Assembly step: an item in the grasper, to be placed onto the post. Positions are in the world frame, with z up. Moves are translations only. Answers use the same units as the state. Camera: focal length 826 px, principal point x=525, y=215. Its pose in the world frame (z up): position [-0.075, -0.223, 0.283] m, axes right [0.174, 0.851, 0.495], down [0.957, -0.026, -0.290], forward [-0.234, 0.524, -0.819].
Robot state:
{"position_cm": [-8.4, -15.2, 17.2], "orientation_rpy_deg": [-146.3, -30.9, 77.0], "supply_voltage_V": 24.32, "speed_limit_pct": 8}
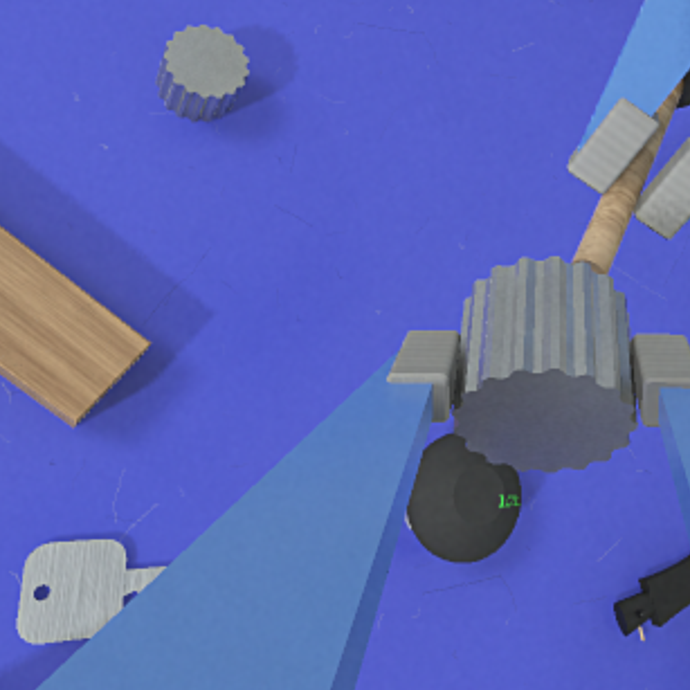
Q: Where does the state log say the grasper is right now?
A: [-8.4, -15.2, 17.2]
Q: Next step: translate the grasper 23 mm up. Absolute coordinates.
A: [-8.4, -15.2, 19.5]
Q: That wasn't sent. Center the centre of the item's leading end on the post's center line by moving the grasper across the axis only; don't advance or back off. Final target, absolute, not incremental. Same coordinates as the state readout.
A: [-8.2, -14.9, 17.3]
